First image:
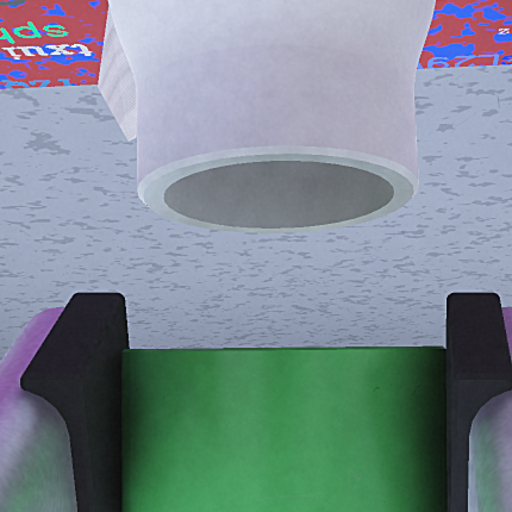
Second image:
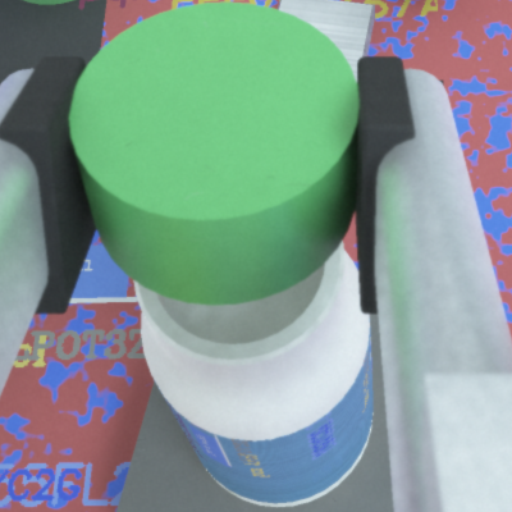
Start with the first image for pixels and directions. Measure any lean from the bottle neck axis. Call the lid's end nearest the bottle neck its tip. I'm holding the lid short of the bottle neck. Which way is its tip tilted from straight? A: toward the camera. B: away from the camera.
A

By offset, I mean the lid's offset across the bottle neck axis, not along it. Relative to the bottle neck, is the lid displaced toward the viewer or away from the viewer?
Away from the viewer

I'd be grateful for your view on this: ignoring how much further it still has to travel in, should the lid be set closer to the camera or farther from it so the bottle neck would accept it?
closer

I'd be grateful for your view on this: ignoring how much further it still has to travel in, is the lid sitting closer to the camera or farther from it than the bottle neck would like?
farther
